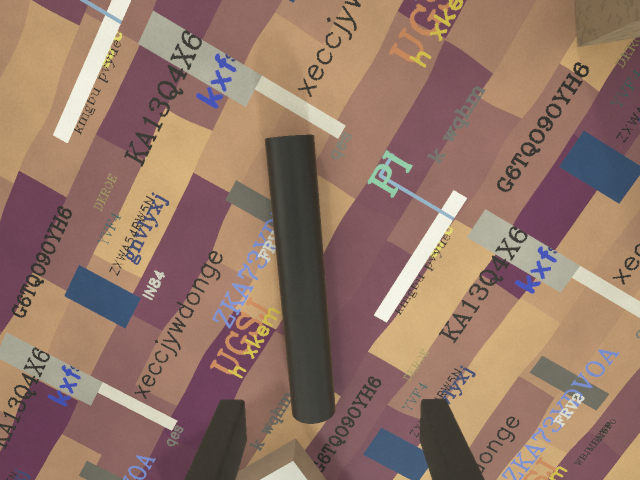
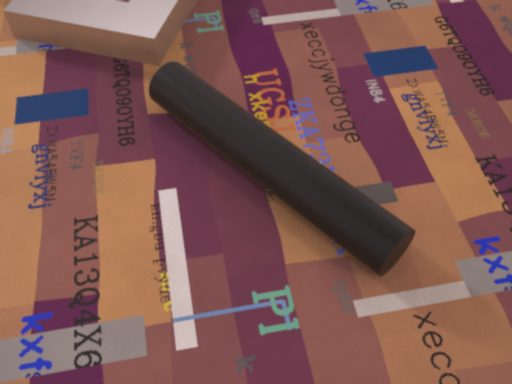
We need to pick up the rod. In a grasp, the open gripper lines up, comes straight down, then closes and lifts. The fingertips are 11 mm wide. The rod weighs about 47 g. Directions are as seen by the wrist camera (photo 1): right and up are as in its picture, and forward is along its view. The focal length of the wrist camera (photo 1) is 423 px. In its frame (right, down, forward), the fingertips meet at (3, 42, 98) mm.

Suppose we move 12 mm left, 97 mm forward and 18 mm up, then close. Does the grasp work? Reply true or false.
false

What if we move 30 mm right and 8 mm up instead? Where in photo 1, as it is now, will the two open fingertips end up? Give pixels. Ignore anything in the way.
(373, 386) and (548, 385)

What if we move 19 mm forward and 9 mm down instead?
(258, 425) and (403, 425)

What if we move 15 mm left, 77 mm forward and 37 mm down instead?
(241, 429) and (338, 429)

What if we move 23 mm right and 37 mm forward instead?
(338, 371) and (463, 371)

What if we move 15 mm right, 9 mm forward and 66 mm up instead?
(313, 145) and (472, 142)

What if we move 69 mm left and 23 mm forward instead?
(20, 385) and (158, 385)
